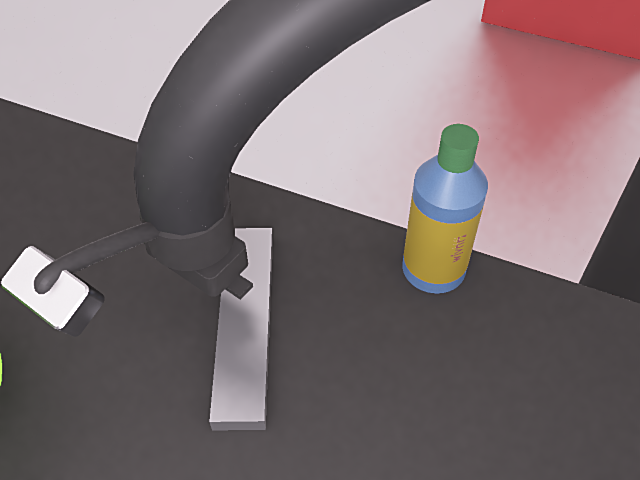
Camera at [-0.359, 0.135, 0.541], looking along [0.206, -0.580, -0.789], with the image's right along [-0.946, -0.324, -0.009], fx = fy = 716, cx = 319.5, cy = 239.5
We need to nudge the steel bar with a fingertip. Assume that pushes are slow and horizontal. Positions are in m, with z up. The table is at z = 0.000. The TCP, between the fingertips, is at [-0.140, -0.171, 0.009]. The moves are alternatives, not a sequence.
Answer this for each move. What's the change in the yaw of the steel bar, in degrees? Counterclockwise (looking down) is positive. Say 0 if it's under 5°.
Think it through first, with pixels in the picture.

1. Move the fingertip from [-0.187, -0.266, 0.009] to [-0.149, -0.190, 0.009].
Center of mass: [244, 320]
Path: [291, 223] to [222, 275]
Looking along the push, its line passes 0.050 m right of the center of mass.
Pushing on the right turns it counterclockwise.
Answer: 20

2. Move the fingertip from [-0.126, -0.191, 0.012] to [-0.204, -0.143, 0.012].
Center of mass: [244, 320]
Path: [199, 264] to [259, 332]
Looking along the push, its line passes 0.002 m left of the center of mass.
The fingertip meets that side 51° from head-on, so it slides along it, and the force ends up left of the center of mass.
That turns it clockwise.
Answer: -9

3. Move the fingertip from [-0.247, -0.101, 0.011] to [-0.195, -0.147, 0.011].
Center of mass: [244, 320]
Path: [289, 390] to [250, 326]
Looking along the push, its line passes 0.002 m right of the center of mass.
The fingertip meets that side 61° from head-on, so it slides along it, and the force ends up left of the center of mass.
That turns it clockwise.
Answer: -10

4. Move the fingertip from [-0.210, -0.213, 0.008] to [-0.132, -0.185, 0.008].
Center of mass: [244, 320]
Path: [294, 273] to [203, 274]
Looking along the push, its line passes 0.050 m right of the center of mass.
Pushing on the right turns it counterclockwise.
Answer: 34

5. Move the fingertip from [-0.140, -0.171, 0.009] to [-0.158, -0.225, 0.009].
Center of mass: [244, 320]
Path: [204, 289] to [246, 248]
Looking along the push, its line passes 0.050 m left of the center of mass.
Pushing on the left turns it clockwise.
Answer: -13
